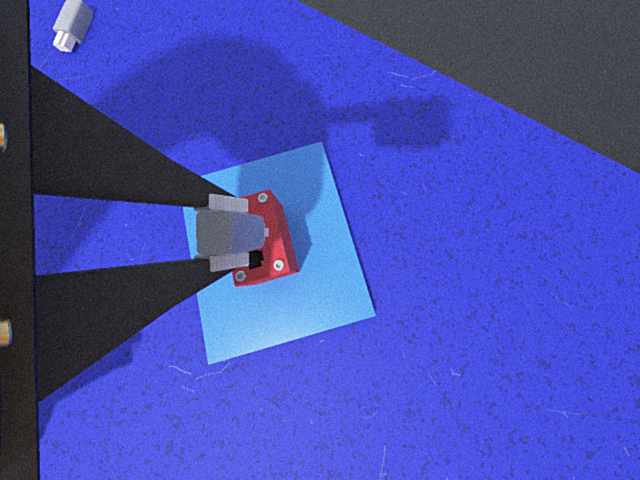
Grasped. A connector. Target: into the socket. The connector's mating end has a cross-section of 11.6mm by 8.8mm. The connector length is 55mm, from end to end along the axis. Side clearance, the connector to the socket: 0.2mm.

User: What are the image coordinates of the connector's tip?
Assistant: (259, 232)

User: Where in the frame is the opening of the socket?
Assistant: (253, 258)

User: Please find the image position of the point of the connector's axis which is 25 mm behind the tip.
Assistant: (244, 232)

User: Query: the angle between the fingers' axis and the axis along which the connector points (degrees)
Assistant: 29

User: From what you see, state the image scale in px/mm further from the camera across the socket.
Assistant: 1.5

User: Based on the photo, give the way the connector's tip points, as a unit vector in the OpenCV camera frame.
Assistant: [0.01, -0.01, 1.00]

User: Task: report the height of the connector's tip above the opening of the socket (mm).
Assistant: 8.2

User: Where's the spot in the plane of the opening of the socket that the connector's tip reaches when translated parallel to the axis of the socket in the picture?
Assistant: (264, 234)

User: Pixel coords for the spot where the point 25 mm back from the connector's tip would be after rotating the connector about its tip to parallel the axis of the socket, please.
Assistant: (242, 222)

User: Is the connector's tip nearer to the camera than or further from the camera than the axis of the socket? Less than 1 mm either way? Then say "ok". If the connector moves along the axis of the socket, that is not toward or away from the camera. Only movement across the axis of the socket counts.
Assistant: ok

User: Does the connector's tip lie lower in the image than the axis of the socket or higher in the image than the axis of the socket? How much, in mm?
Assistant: 16.4 mm higher

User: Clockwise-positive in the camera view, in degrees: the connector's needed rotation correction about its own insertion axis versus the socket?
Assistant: -16°

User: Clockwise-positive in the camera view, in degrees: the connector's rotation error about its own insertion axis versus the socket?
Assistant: 16°

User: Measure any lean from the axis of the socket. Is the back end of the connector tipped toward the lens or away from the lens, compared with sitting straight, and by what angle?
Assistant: Toward the lens, 6°

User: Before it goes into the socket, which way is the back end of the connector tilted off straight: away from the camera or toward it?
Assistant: The back end is tilted 6° toward the camera.
